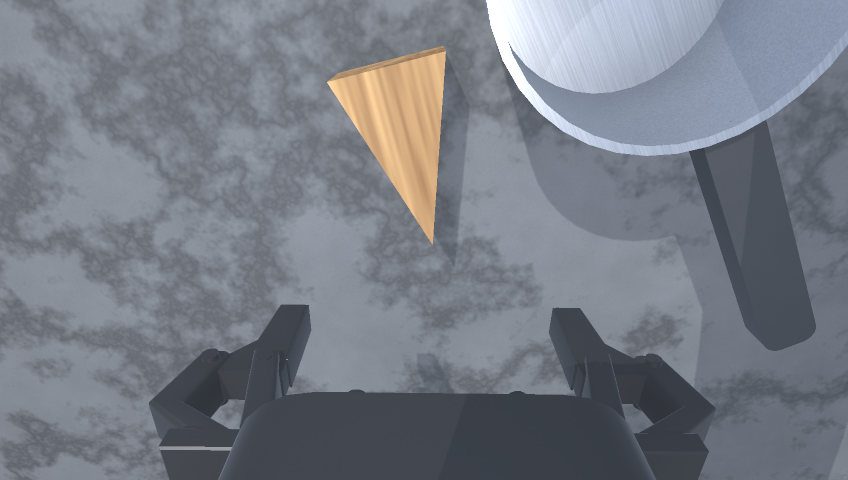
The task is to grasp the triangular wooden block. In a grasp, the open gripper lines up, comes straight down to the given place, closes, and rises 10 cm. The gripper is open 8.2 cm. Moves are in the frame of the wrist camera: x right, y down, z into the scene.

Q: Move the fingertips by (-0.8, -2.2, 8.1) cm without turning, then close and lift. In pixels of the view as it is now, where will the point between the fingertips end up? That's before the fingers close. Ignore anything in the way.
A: (412, 249)

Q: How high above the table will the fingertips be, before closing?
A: 1.8 cm

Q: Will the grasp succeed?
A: No
